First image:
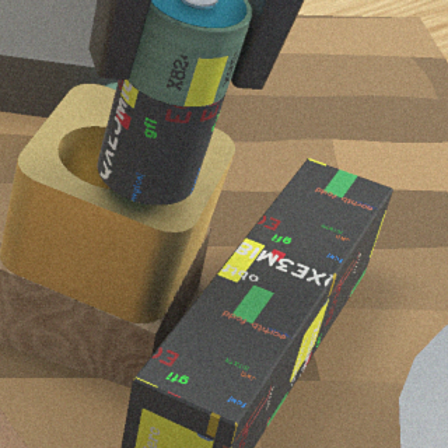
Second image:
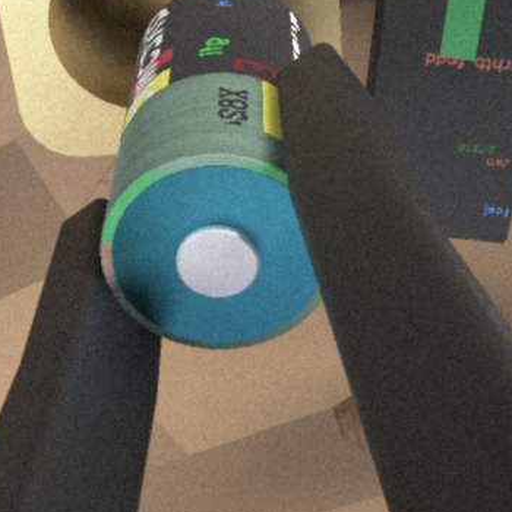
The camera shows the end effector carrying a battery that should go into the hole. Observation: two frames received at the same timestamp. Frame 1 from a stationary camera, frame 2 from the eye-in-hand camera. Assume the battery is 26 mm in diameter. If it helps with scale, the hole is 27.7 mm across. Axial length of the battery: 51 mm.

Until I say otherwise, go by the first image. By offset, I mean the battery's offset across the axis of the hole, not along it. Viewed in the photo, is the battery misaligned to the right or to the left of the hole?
Right
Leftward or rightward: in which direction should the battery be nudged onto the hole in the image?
Leftward
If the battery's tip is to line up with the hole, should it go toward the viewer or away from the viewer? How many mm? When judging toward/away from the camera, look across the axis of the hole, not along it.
8.1 mm away
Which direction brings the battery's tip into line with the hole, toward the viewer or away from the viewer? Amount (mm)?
8.1 mm away
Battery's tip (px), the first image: (146, 174)
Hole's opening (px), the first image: (108, 157)
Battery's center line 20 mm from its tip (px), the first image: (165, 109)
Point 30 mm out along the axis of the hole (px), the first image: (134, 59)
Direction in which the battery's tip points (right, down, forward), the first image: [-0.15, 0.67, 0.72]
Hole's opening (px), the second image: (141, 26)
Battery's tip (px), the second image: (225, 66)
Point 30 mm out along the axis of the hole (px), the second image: (122, 120)
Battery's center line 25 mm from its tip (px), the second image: (222, 148)
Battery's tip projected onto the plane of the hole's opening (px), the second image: (226, 56)
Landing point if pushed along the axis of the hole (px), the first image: (142, 185)
